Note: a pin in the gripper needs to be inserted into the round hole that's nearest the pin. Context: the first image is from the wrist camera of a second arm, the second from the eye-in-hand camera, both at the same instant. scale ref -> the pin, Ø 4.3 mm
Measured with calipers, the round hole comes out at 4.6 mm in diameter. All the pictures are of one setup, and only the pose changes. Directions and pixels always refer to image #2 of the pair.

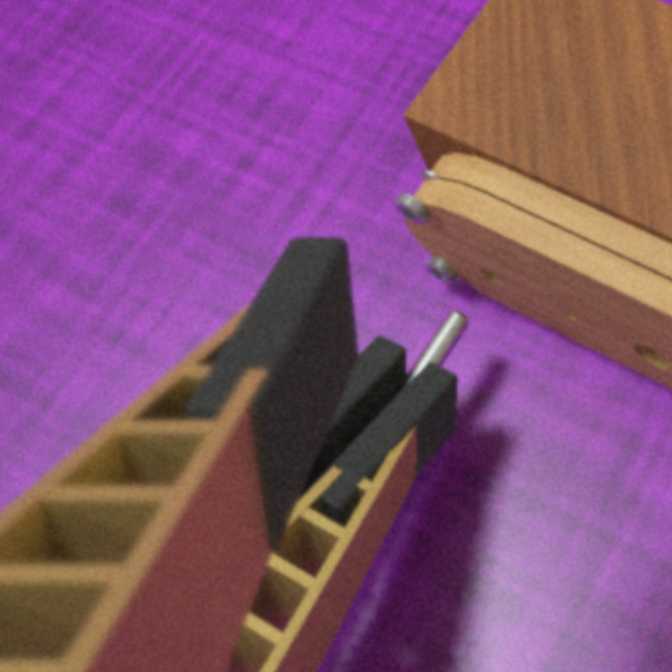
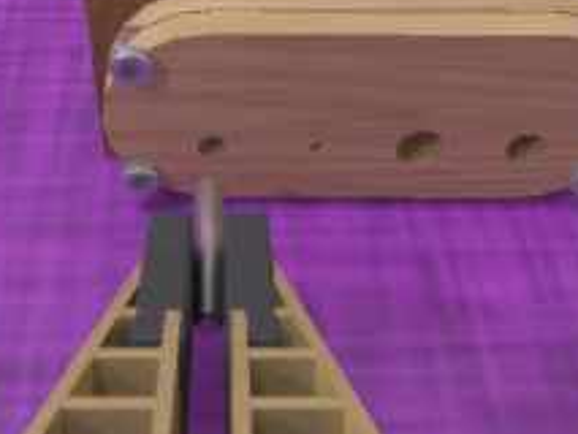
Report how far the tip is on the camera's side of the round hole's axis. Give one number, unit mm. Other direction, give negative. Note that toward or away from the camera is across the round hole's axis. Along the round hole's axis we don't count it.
1.5

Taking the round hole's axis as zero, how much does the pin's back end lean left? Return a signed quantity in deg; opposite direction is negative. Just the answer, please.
0

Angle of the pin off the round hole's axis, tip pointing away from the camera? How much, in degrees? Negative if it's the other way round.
2

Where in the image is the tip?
(210, 183)

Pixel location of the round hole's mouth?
(212, 147)

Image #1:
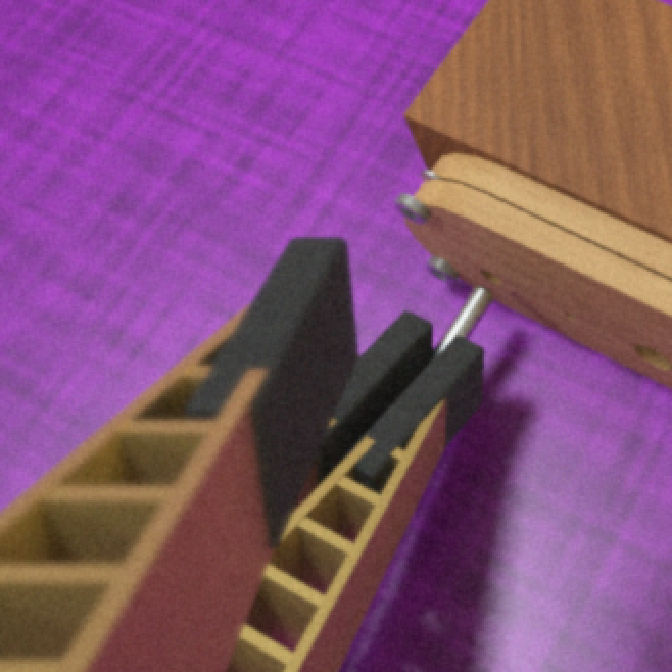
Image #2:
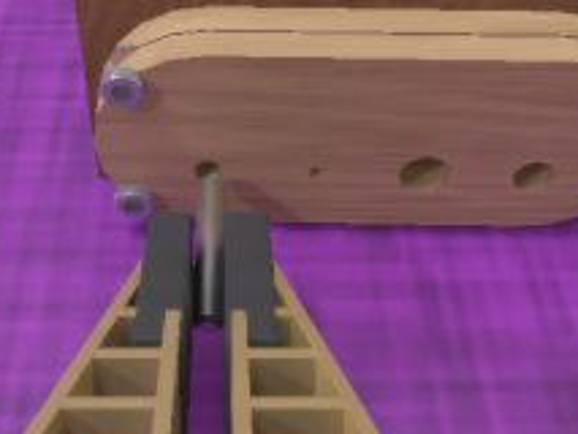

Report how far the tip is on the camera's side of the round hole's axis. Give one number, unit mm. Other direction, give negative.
0.8

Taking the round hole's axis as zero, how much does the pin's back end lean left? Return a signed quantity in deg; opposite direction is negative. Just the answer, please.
0

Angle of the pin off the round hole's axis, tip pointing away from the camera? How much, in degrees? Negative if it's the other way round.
0

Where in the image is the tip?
(212, 181)

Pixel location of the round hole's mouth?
(207, 171)

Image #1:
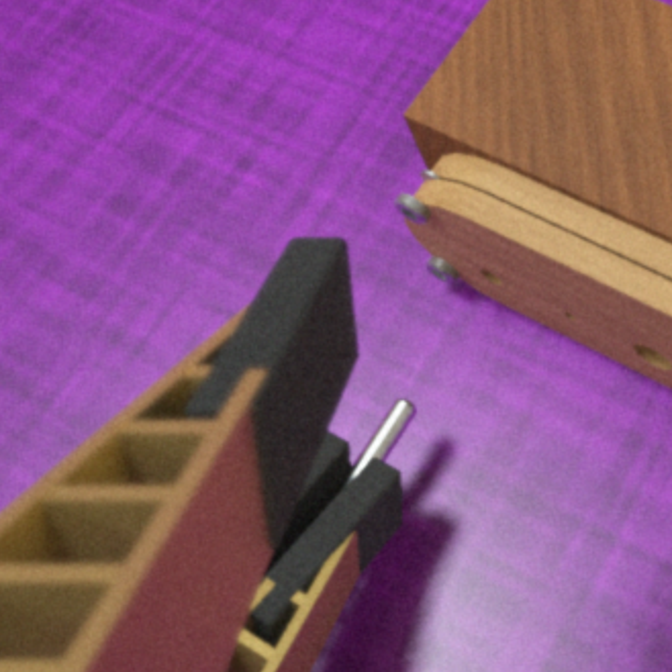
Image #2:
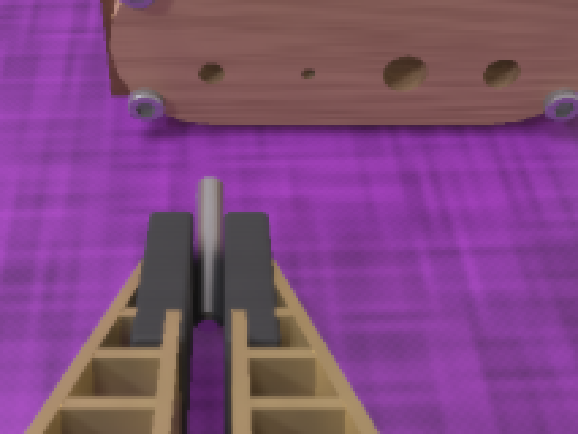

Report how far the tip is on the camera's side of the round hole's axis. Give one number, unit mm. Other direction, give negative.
0.0

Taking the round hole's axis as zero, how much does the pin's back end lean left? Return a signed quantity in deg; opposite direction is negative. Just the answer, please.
0

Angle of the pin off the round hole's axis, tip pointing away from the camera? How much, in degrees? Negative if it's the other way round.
0

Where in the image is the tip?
(210, 183)

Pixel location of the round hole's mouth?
(211, 73)

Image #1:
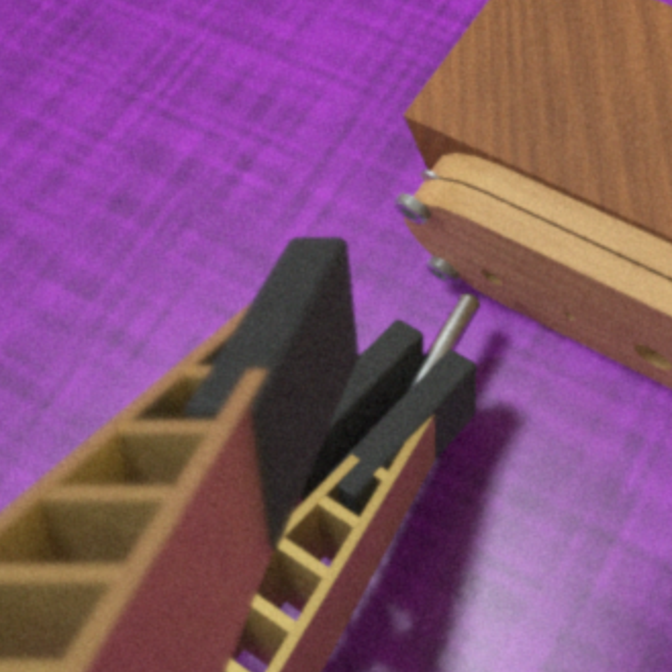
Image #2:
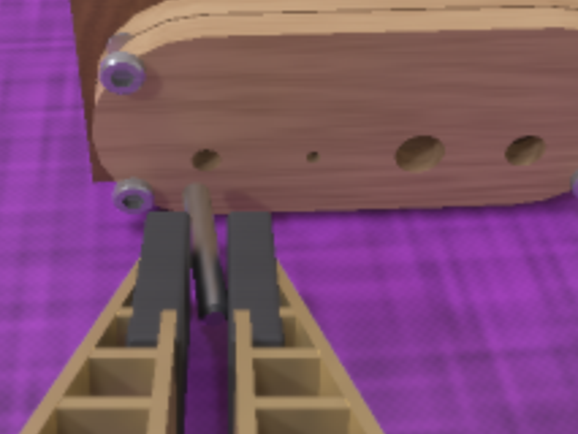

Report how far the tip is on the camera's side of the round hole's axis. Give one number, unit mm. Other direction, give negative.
-2.2

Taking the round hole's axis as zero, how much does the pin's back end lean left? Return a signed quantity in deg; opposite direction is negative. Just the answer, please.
-4

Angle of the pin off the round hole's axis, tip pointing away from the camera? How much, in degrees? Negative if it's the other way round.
4

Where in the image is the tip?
(195, 190)

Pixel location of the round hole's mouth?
(206, 160)
